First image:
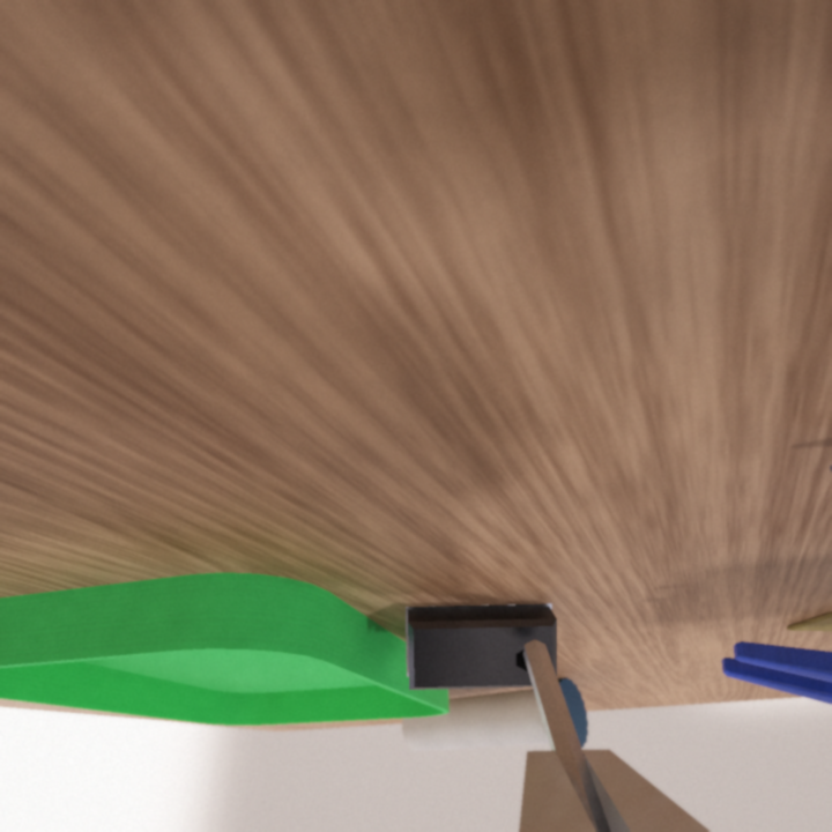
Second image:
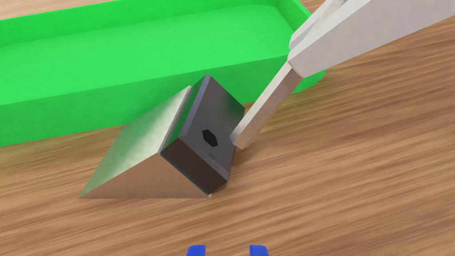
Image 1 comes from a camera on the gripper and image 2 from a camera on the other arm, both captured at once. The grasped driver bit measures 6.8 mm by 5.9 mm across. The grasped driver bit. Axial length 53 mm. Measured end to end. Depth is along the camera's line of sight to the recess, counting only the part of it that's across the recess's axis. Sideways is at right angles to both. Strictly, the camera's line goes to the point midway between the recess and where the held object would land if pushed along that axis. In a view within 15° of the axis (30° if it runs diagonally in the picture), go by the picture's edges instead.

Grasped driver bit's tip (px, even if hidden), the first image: [534, 648]
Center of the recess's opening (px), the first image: [526, 659]
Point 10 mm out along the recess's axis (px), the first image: [534, 678]
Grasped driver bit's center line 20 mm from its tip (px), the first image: [552, 706]
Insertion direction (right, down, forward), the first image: [-0.01, -0.08, 1.00]
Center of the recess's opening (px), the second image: [210, 138]
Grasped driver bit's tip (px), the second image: [237, 142]
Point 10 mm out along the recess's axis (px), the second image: [232, 120]
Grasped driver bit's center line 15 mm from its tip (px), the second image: [264, 108]
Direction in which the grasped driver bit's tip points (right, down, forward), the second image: [-0.51, 0.68, 0.52]
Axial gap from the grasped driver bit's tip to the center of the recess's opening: 6.1 mm
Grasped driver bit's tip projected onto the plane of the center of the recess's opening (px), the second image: [224, 152]
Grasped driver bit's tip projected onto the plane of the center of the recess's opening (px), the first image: [529, 638]
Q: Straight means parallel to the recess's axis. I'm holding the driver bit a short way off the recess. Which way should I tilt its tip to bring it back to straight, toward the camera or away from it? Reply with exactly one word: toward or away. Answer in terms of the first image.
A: away
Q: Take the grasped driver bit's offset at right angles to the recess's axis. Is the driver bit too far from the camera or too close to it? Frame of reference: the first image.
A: Too close to the camera, by 5.6 mm.
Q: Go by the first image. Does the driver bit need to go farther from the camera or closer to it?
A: Farther from the camera, by 5.6 mm.
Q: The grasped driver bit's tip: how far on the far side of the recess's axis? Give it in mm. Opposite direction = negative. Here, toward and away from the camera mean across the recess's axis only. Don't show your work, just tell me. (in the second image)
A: 1.3
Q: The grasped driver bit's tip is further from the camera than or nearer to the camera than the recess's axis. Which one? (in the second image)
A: Further
